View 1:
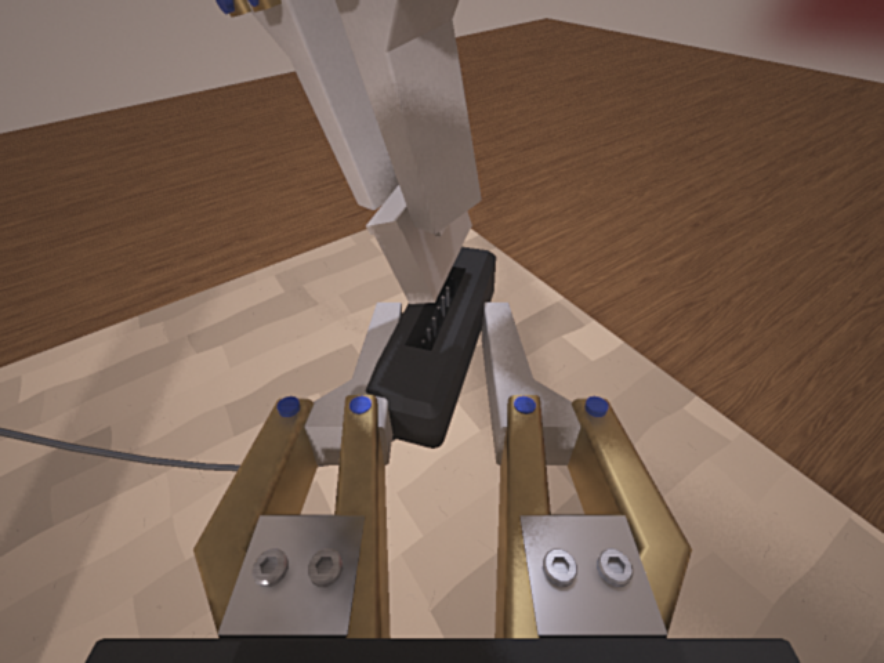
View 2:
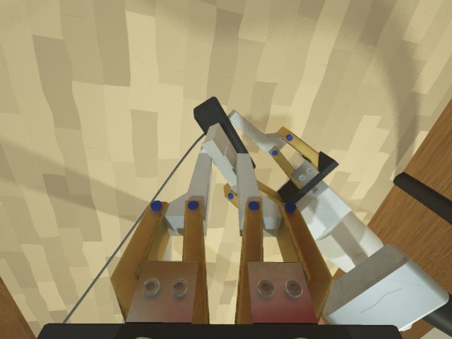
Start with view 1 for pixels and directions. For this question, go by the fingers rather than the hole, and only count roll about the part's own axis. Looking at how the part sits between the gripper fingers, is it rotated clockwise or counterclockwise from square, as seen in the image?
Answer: Counterclockwise
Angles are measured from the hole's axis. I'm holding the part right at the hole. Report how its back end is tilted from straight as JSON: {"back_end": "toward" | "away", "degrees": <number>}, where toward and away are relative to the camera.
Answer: {"back_end": "away", "degrees": 7}
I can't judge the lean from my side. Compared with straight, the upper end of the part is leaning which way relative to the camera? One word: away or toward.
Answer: away
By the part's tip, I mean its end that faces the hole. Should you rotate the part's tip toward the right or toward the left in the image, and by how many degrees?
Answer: Toward the left, 17°
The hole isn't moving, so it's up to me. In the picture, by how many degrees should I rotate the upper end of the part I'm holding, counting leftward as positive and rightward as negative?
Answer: -17°
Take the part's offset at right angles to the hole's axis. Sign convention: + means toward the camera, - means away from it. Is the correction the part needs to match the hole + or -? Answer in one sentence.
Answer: The correction is +.
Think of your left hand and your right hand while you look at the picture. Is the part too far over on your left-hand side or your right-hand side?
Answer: It's too far over on the right-hand side.
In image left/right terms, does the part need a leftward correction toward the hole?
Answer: Yes
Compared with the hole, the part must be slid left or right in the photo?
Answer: Left
